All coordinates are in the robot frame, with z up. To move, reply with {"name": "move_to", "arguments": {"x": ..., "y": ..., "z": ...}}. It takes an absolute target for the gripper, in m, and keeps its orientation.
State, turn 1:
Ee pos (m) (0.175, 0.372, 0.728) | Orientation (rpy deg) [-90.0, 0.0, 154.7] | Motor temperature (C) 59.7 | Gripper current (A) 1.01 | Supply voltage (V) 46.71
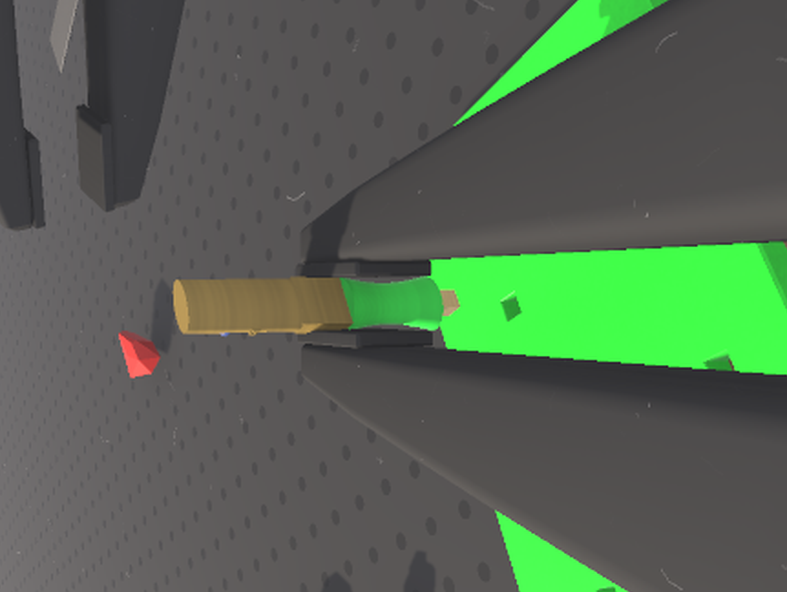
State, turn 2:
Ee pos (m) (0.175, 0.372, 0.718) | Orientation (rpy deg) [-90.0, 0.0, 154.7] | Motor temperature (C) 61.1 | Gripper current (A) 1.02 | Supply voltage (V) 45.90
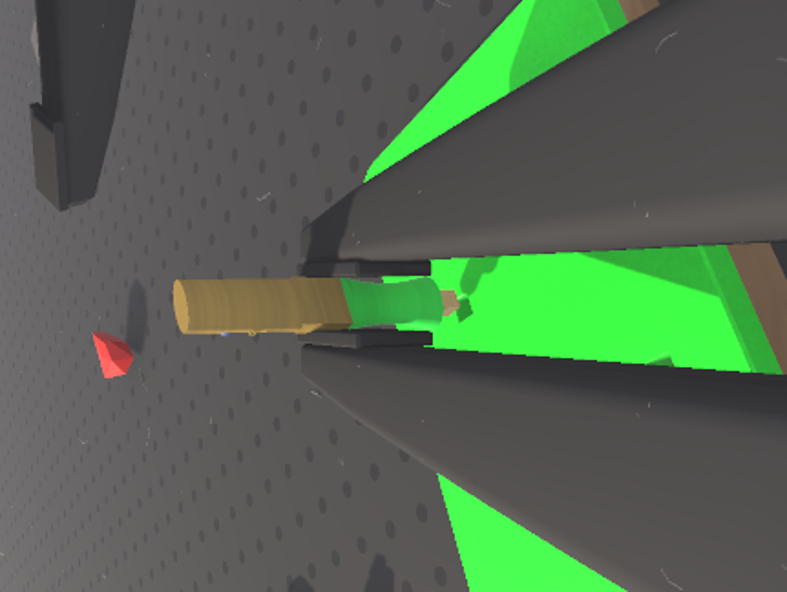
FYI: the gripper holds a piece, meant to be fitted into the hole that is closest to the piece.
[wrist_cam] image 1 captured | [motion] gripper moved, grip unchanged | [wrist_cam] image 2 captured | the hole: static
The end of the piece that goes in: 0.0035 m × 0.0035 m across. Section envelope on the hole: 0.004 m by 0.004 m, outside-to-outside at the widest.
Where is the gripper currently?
(0.175, 0.372, 0.718)
